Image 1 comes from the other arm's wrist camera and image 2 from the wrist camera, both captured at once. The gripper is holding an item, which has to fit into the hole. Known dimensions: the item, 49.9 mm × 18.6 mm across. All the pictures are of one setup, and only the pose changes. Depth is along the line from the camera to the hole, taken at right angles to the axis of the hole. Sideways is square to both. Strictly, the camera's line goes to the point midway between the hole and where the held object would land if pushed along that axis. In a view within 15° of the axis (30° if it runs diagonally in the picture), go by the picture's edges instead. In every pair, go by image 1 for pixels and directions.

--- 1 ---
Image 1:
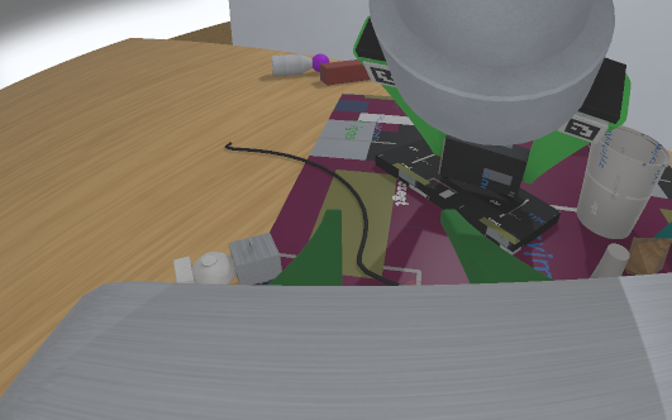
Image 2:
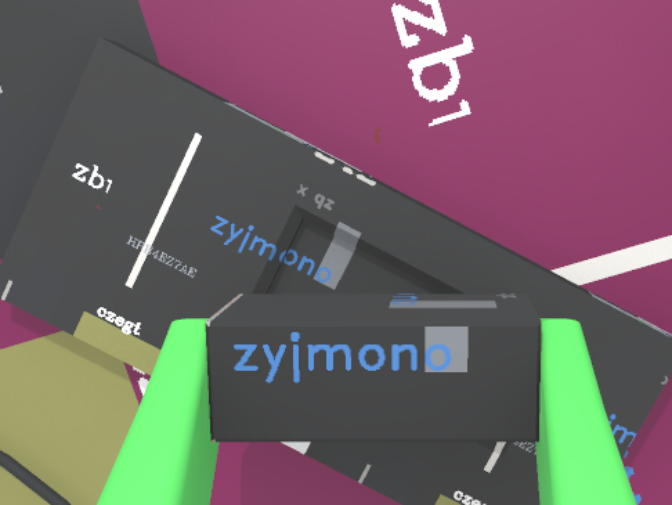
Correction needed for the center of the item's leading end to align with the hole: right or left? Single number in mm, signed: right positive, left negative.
3
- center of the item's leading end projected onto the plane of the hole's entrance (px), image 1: (478, 187)
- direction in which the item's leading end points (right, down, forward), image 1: [-0.02, 0.77, 0.64]

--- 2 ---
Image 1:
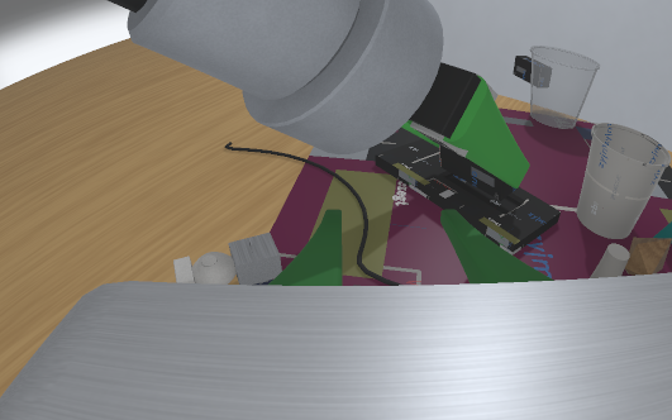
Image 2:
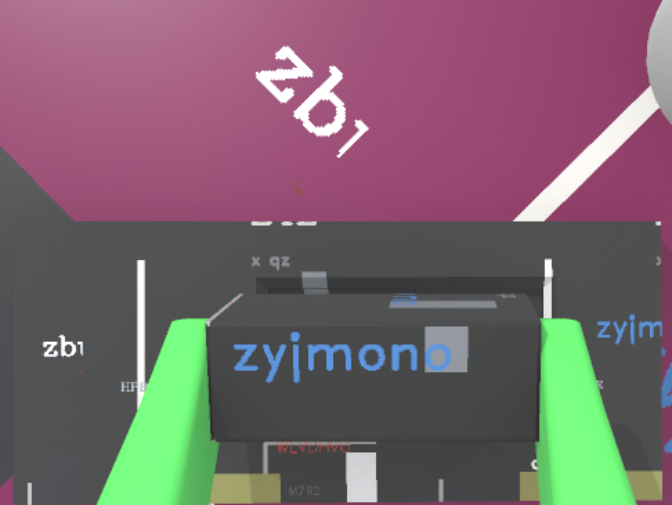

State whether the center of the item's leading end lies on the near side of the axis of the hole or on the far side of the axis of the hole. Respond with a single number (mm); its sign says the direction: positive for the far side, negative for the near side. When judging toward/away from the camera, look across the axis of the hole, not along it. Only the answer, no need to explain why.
2

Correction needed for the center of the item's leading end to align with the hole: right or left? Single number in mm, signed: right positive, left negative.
4
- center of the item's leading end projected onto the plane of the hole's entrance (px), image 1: (477, 184)
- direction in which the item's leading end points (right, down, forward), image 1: [0.18, 0.72, 0.67]
